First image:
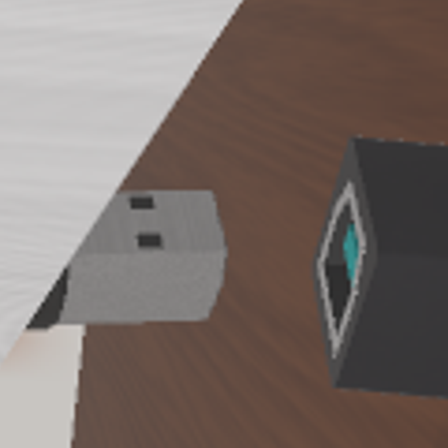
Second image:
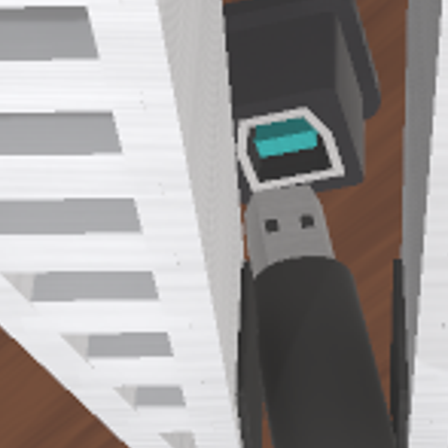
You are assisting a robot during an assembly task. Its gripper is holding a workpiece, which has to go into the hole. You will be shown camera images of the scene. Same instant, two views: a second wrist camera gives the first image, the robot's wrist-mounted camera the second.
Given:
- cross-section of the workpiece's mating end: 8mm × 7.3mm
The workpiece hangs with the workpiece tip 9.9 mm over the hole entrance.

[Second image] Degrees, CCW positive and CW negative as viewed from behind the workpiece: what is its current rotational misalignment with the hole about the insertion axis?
-14°

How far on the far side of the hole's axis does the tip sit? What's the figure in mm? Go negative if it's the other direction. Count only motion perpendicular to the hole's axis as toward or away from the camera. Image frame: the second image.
0.0

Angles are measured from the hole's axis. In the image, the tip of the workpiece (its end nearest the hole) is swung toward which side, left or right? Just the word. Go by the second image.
left

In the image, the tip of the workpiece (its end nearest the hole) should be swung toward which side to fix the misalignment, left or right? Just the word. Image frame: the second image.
right

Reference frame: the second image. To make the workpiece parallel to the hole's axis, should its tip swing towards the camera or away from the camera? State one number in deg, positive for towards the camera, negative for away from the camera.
3

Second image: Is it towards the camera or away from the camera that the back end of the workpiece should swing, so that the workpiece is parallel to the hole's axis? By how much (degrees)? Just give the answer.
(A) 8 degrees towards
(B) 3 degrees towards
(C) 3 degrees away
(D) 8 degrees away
C
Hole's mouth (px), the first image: (341, 261)
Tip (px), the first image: (210, 248)
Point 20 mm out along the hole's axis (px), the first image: (75, 236)
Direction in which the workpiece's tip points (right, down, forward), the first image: [0.99, -0.03, 0.10]
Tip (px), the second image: (282, 213)
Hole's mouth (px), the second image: (286, 149)
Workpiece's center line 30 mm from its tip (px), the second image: (331, 437)
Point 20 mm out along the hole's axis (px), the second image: (280, 285)
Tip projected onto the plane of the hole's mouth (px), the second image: (285, 149)
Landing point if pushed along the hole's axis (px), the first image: (341, 261)

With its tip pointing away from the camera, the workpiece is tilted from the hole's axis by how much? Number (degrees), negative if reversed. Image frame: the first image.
8

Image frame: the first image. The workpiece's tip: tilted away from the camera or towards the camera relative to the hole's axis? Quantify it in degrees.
Away, 8 degrees
